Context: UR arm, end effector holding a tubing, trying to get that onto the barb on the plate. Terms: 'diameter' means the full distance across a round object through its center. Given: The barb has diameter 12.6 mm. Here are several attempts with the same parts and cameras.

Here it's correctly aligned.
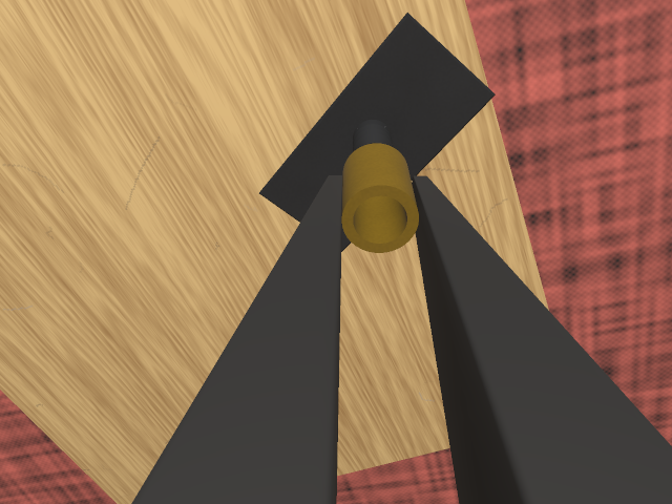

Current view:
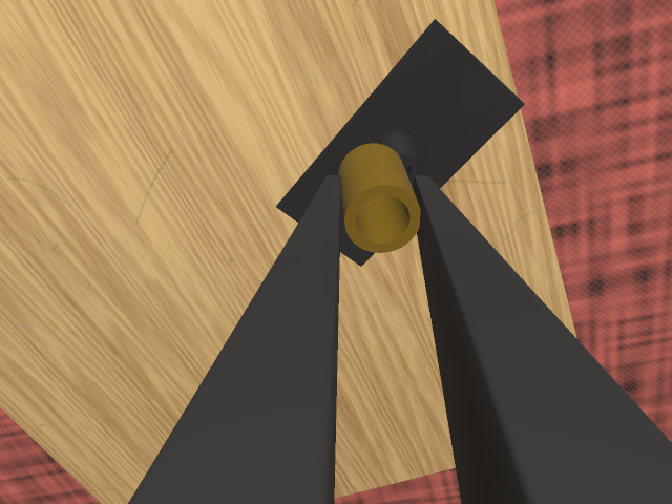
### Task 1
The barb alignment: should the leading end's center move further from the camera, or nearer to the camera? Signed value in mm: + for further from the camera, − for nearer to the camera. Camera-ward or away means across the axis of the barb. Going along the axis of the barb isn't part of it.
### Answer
2
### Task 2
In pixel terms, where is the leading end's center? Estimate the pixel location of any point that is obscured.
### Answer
[371, 174]
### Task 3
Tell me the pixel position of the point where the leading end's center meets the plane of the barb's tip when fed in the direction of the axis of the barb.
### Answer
[370, 170]
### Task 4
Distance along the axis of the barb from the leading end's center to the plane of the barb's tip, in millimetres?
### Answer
3 mm

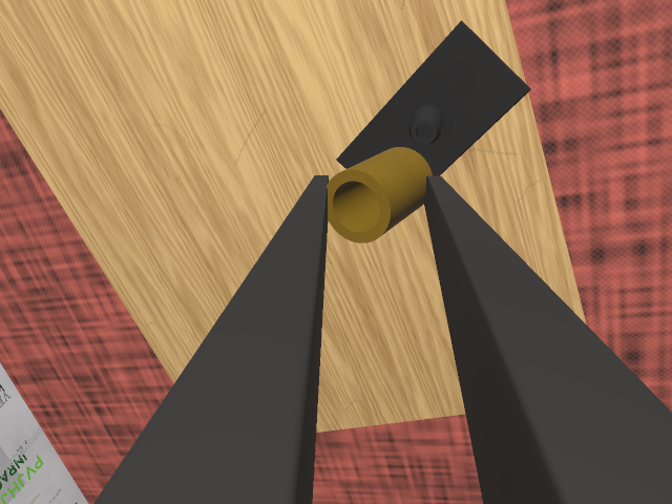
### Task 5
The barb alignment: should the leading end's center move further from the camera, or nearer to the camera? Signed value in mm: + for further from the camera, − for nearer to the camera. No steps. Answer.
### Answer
4
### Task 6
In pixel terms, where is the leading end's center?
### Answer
[402, 179]
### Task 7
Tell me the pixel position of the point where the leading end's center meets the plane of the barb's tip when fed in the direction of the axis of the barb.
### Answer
[422, 119]
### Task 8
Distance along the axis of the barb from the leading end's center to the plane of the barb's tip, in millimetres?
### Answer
63 mm

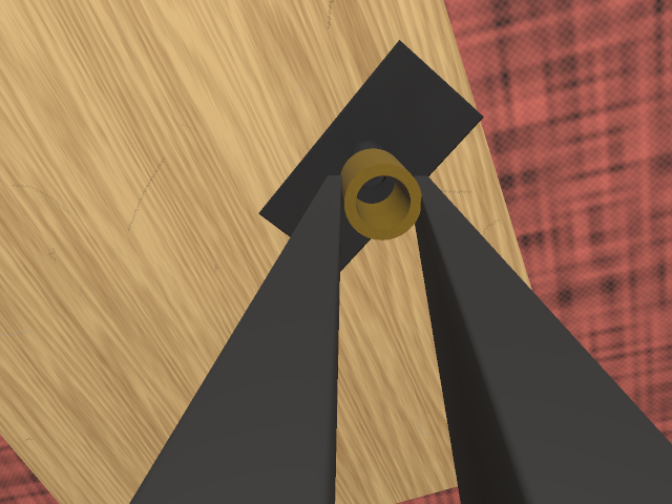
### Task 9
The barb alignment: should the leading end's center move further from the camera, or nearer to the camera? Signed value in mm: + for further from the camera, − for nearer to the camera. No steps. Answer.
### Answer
2
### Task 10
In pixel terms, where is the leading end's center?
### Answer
[372, 181]
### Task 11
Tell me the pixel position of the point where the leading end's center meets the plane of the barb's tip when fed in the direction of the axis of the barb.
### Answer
[370, 165]
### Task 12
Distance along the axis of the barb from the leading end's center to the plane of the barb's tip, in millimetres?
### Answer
17 mm

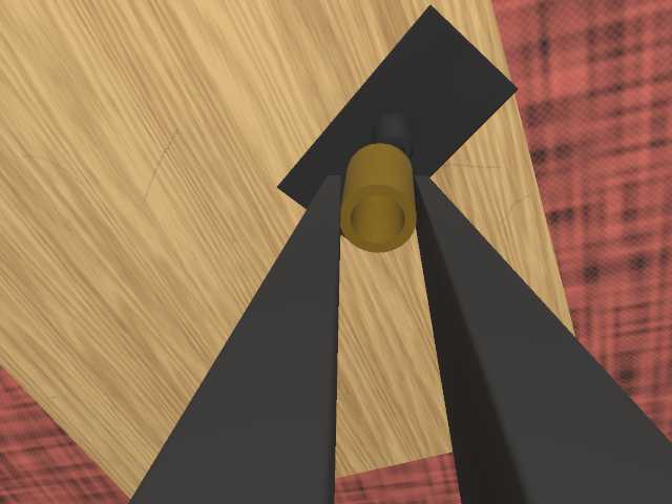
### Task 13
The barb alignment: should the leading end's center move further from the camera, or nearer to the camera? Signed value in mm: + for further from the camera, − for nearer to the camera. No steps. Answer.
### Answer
-2
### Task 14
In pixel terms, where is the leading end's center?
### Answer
[379, 174]
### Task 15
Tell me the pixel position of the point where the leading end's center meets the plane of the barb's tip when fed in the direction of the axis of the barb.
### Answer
[378, 159]
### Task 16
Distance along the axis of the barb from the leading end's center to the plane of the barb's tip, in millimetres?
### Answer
11 mm

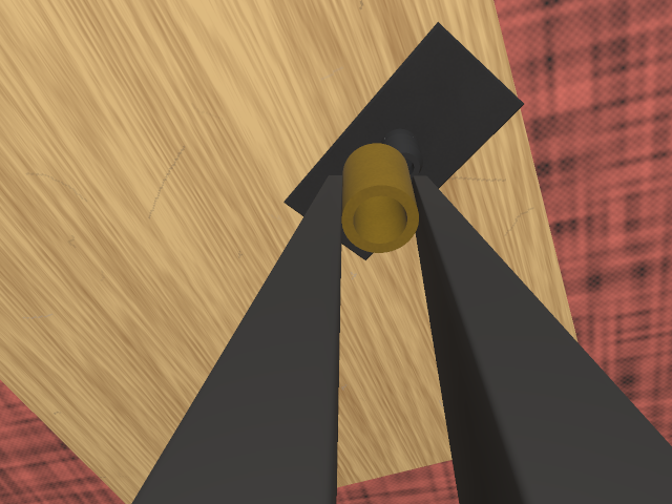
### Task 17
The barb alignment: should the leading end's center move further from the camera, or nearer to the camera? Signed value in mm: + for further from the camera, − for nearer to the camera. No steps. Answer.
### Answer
4
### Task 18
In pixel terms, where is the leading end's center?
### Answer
[375, 174]
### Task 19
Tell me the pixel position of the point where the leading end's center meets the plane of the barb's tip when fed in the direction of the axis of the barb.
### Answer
[374, 161]
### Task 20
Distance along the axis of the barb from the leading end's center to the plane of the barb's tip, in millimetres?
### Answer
9 mm
